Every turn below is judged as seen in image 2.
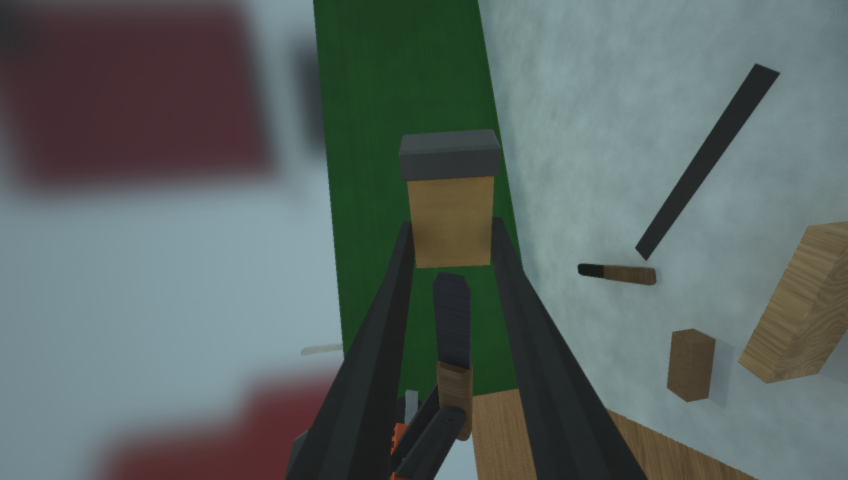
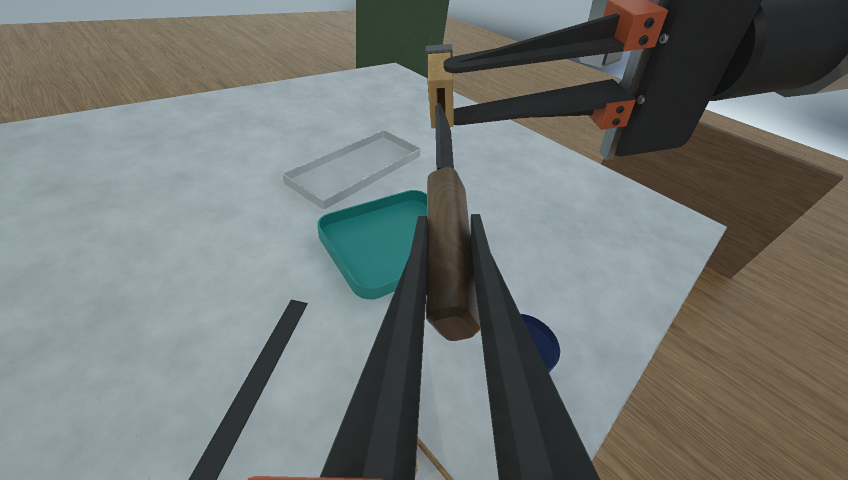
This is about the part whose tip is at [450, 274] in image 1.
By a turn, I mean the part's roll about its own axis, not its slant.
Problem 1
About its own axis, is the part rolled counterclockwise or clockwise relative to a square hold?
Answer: counterclockwise
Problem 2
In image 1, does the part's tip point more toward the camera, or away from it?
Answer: toward
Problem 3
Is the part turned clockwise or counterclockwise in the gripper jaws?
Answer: counterclockwise
